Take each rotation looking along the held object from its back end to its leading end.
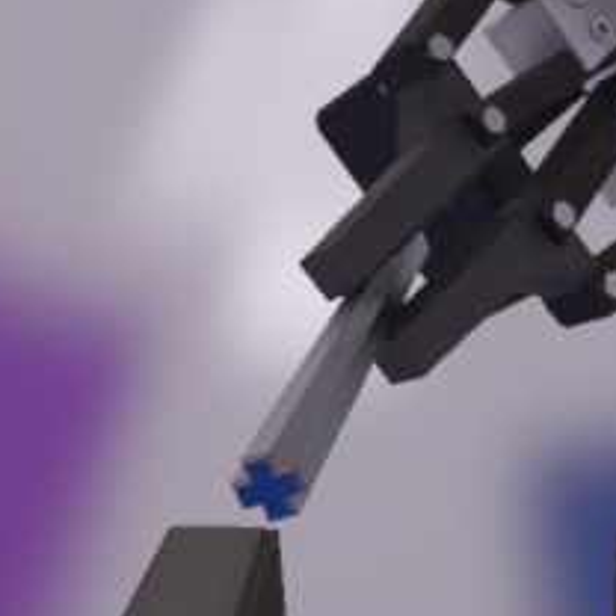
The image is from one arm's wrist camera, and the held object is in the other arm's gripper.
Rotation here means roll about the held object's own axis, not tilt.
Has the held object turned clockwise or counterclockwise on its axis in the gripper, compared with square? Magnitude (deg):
counterclockwise, 15 deg
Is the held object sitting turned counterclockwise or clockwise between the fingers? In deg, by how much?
counterclockwise, 15 deg
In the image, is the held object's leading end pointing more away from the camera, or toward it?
toward
